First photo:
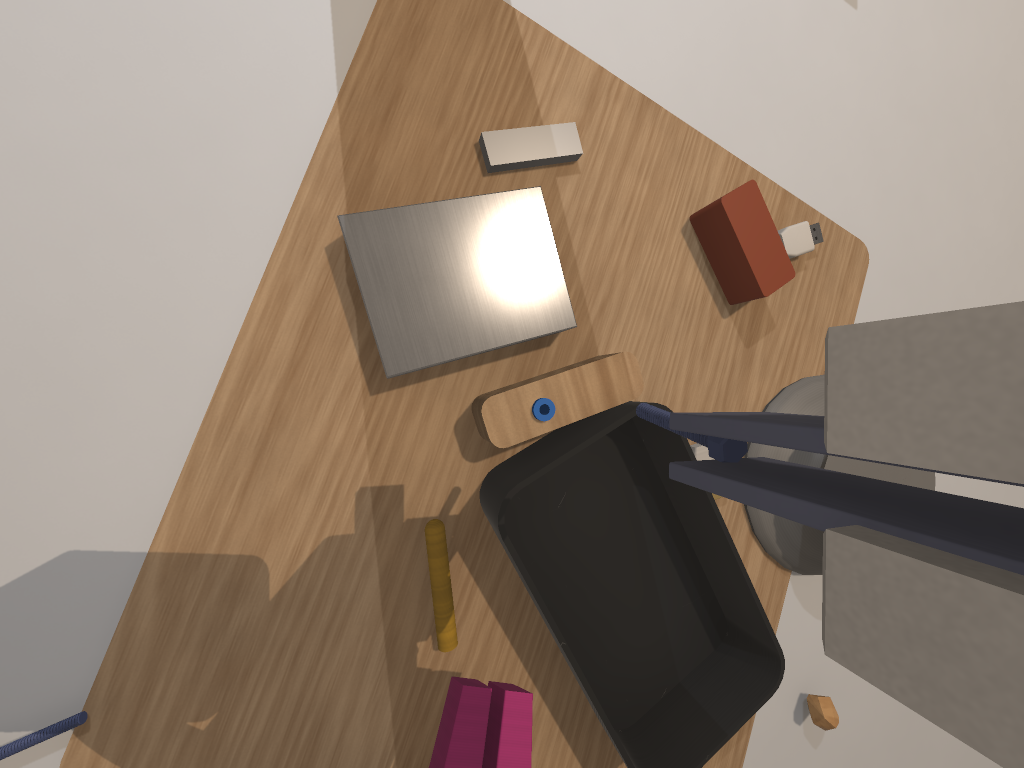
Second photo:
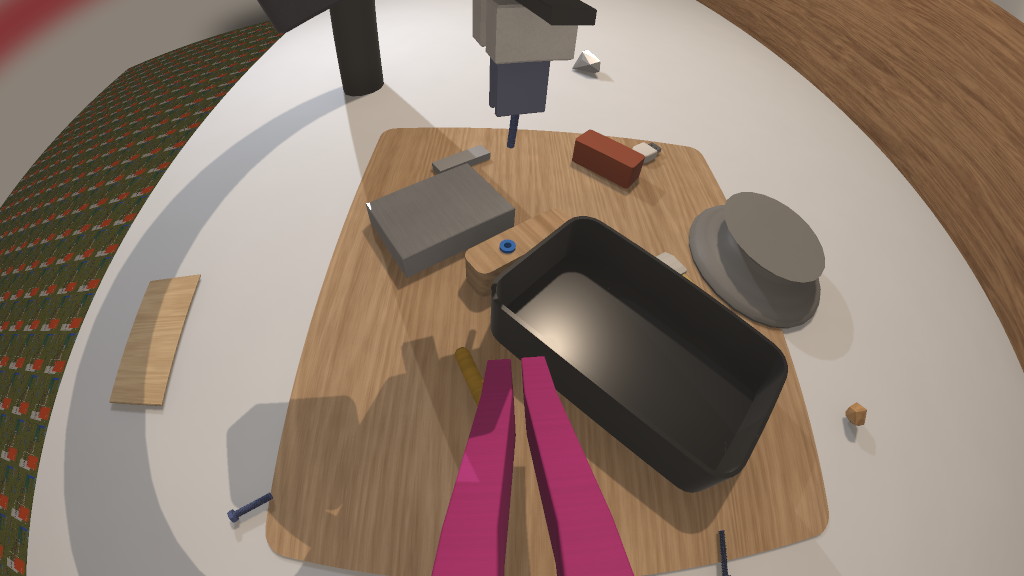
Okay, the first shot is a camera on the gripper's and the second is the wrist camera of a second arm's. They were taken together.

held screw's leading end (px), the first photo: [642, 410]
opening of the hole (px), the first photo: [544, 409]
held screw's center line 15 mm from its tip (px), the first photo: [683, 426]
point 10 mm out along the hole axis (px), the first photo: [553, 411]
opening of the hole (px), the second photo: [507, 245]
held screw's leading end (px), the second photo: [510, 146]
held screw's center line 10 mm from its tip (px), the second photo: [512, 131]
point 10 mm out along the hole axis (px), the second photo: [508, 233]
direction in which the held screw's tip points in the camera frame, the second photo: [-0.10, 0.43, 0.90]
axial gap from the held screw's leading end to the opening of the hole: 68.6 mm
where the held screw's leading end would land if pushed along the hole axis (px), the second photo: [505, 240]
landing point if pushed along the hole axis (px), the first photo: [544, 400]

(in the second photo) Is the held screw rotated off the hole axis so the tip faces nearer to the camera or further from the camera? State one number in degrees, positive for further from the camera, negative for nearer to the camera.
10

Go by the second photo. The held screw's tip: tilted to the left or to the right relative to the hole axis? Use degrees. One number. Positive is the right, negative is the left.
-4

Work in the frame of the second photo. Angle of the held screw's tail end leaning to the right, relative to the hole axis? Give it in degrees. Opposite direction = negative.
4

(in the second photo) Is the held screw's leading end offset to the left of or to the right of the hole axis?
left

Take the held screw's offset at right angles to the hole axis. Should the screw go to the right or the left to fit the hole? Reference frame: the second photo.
It should go to the right.

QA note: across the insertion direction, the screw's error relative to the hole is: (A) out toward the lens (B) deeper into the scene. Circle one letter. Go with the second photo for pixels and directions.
B

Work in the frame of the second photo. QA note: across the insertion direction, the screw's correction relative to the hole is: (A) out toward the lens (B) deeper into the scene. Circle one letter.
A

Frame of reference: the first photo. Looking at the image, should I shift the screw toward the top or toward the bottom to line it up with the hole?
Shift it toward the bottom of the image.

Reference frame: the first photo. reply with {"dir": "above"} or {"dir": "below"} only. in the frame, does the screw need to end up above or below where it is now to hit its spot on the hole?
{"dir": "below"}
